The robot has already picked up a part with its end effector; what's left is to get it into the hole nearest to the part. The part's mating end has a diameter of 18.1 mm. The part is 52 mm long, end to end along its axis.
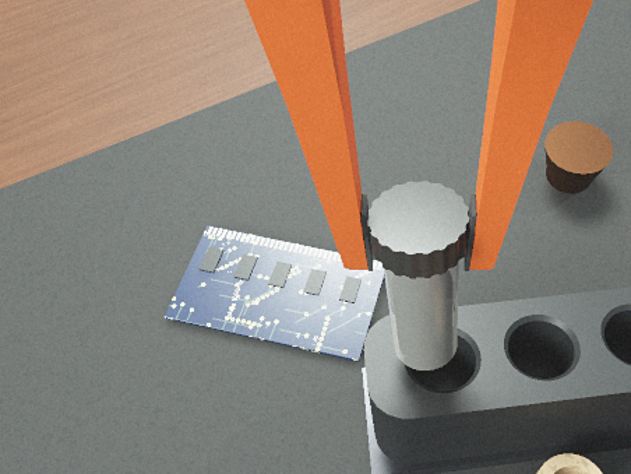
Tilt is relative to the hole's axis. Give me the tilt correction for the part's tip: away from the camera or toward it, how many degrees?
Away from the camera, 3°
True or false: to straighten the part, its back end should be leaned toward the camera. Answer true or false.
true
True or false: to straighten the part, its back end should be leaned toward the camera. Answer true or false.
true
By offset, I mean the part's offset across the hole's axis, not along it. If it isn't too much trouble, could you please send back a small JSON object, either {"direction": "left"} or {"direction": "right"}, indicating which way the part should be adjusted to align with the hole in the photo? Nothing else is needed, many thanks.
{"direction": "right"}
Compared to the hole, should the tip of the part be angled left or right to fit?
Left.
